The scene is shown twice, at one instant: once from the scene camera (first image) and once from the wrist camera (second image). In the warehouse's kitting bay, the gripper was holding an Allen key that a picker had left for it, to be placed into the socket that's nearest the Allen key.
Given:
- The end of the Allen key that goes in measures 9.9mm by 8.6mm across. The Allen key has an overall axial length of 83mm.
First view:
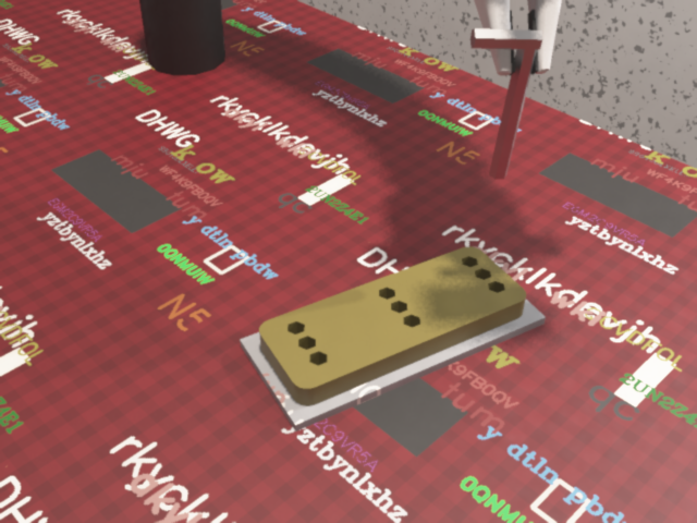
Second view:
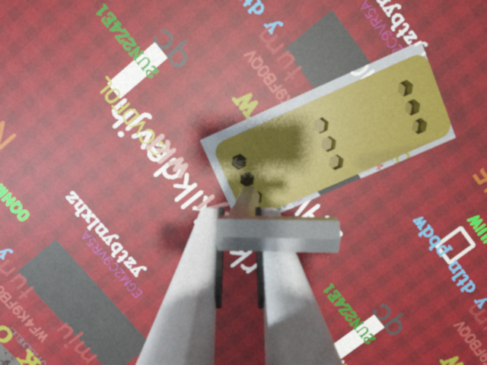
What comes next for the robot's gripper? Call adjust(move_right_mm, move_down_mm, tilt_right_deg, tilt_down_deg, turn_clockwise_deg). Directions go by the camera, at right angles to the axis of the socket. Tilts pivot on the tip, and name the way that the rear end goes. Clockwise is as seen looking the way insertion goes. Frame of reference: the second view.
adjust(0.1, 1.2, 4, 2, -24)
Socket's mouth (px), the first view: (482, 274)
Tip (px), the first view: (497, 175)
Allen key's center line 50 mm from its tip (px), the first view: (516, 92)
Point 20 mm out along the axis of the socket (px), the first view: (486, 247)
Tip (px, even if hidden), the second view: (249, 195)
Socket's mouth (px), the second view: (247, 179)
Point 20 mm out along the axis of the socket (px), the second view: (247, 183)
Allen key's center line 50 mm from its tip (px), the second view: (242, 214)
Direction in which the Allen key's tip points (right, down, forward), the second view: [0.07, -0.11, 0.99]
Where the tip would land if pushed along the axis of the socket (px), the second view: (247, 177)
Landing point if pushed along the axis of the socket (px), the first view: (483, 275)
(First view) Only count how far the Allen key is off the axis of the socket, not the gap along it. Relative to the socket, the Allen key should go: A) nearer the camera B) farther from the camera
B
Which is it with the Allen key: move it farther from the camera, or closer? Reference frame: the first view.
Move it farther from the camera, 1.1 mm.
